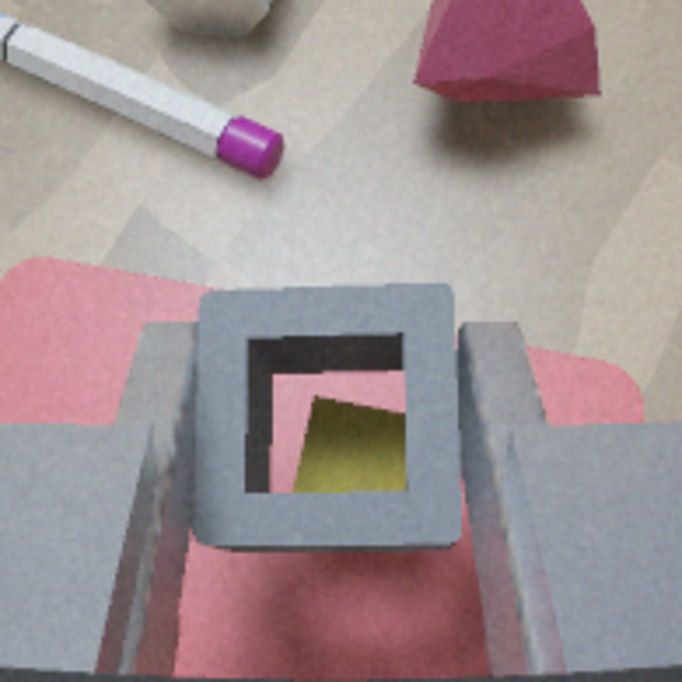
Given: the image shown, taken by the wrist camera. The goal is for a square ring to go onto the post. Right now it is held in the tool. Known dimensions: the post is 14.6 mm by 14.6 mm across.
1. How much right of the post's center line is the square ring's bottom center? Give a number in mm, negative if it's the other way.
-1.6
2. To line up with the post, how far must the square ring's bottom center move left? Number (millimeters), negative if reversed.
-1.6
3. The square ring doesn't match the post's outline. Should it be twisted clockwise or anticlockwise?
clockwise
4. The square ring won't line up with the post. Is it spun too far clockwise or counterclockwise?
It's spun 12° too far counterclockwise.
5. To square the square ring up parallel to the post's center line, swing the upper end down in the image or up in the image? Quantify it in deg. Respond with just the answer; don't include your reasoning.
Up, 1°
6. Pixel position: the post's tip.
(355, 457)
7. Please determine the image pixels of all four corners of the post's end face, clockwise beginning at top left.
(313, 395), (419, 415), (398, 521), (290, 499)
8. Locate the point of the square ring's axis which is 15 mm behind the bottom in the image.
(327, 417)
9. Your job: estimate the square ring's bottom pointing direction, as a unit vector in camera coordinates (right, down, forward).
[0.10, 0.27, 0.96]
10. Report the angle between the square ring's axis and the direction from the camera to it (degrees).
10°
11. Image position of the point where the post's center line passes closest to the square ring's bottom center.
(353, 443)
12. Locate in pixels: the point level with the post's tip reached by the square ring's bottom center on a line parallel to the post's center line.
(343, 454)
